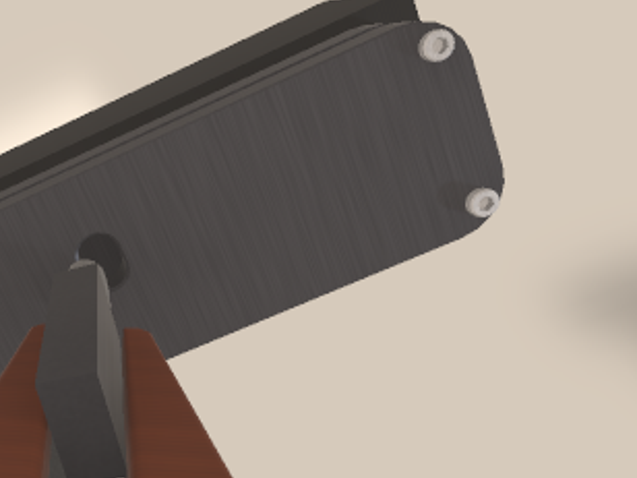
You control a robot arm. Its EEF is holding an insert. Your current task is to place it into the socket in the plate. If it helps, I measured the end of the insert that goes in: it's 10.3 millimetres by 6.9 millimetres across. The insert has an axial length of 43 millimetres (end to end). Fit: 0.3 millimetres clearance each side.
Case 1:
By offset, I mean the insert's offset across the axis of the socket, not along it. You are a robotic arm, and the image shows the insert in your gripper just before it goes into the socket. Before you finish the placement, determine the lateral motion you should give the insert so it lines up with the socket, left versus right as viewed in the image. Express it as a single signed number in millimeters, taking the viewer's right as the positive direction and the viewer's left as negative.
+3.6 mm
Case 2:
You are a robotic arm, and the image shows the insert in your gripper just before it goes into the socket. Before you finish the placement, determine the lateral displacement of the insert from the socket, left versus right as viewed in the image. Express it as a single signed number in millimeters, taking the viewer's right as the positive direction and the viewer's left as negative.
-3.6 mm
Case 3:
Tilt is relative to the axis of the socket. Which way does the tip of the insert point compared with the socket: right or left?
Right
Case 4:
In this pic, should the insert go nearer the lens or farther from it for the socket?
Nearer
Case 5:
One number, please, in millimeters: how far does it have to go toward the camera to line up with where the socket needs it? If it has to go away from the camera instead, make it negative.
+3.0 mm
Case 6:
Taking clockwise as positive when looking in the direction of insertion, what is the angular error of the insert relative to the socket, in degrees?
8.5°
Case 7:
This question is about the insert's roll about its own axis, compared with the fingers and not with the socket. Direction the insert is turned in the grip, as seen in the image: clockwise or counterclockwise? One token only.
counterclockwise
